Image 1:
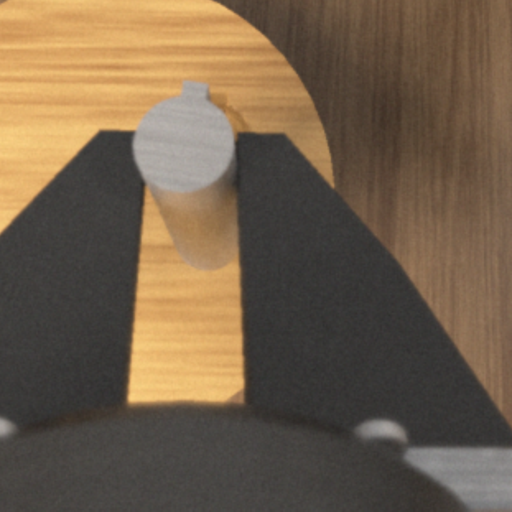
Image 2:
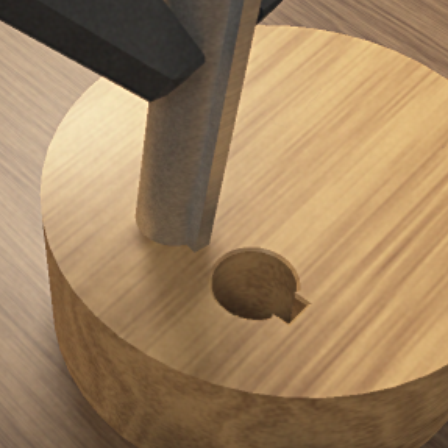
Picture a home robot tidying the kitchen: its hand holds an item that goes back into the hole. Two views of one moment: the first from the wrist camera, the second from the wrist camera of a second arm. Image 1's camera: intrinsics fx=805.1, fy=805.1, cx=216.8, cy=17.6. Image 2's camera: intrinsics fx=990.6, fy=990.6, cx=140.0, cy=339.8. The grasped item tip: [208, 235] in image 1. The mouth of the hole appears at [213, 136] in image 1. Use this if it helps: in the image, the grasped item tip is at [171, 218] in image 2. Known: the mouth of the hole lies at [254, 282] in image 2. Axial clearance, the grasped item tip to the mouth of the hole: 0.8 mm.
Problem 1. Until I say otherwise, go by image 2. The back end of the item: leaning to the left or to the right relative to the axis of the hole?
Right
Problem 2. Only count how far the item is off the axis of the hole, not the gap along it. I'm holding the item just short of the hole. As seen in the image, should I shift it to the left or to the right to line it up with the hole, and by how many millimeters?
To the right, 17.0 mm
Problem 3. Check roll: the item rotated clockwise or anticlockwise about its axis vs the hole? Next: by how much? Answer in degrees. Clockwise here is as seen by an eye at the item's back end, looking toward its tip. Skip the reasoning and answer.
10° clockwise
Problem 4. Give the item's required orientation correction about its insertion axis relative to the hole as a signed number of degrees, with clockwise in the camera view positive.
-10°
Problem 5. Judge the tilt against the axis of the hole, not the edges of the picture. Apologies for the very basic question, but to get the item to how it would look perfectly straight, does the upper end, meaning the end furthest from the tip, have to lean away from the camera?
No
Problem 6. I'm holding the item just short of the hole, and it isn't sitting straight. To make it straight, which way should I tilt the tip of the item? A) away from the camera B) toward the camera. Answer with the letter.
A
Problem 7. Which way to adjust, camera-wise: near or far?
Near.
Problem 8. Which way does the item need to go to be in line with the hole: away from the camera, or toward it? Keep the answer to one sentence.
It needs to go toward the camera.
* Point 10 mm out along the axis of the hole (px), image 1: [215, 122]
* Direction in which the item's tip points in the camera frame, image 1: [0.05, 0.46, 0.89]
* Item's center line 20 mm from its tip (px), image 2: [183, 141]
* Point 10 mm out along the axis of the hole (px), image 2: [260, 249]
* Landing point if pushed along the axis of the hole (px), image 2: [171, 221]
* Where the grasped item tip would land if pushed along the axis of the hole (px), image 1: [208, 236]
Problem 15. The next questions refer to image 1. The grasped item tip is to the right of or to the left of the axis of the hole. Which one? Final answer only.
Left
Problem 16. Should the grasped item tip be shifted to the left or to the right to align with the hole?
Right
